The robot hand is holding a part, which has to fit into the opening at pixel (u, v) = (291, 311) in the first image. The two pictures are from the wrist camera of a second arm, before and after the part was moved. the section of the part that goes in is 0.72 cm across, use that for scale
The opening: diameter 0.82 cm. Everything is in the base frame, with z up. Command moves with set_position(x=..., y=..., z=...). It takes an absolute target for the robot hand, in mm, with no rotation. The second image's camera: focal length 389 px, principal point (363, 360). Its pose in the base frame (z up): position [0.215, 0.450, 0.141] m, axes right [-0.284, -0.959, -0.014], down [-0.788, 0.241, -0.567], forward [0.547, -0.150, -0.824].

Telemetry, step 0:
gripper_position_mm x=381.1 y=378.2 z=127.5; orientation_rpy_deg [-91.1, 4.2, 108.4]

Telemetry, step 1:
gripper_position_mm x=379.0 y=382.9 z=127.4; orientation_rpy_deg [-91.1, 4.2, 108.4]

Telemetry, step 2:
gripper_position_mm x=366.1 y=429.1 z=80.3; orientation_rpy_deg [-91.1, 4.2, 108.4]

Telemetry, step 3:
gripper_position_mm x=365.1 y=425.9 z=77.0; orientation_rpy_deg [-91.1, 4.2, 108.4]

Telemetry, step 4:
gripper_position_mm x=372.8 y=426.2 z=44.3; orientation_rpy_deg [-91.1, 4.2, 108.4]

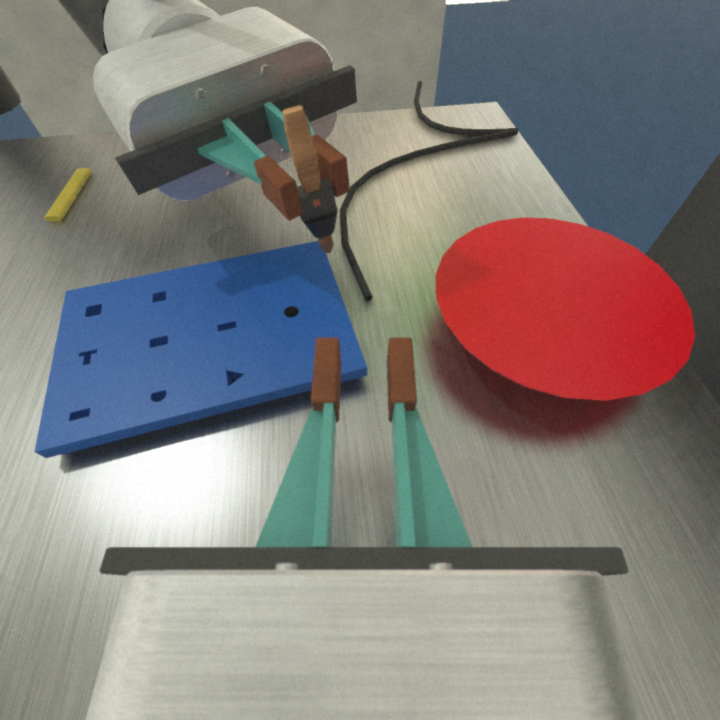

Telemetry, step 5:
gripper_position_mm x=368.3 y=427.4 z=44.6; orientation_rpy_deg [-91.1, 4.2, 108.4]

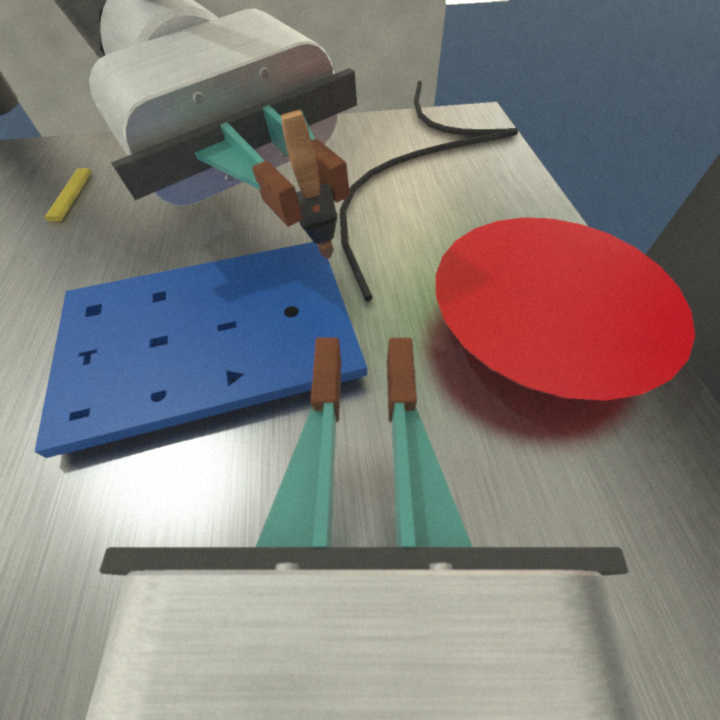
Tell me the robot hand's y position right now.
427.4
